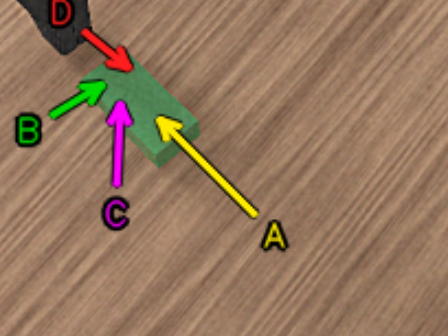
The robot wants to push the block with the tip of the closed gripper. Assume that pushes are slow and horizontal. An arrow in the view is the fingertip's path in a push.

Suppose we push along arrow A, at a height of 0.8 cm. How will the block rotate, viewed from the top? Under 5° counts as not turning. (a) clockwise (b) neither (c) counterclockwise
b
